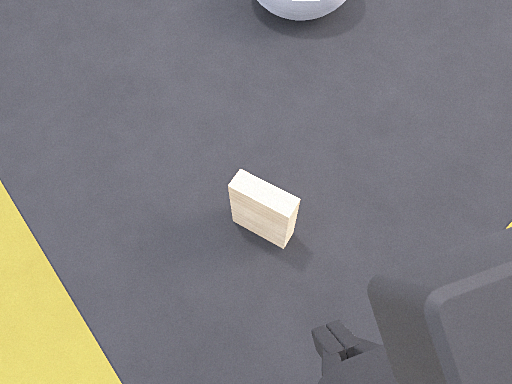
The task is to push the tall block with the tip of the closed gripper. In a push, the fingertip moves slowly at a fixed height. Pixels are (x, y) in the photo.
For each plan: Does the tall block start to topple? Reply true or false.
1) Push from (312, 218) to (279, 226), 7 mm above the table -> false
